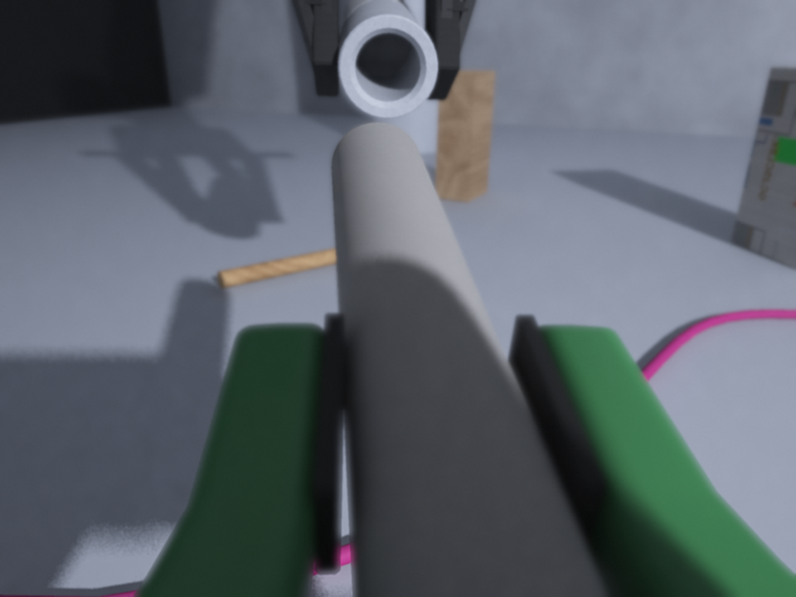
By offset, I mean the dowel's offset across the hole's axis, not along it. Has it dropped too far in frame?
Yes
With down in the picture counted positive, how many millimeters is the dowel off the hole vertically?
4 mm
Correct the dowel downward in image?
No
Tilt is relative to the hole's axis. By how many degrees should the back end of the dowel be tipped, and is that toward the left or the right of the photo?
2°, toward the left.
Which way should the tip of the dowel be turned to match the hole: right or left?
Right
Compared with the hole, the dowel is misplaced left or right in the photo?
Left
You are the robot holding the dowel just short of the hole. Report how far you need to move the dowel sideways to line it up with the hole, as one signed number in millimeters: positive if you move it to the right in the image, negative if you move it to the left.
+5 mm
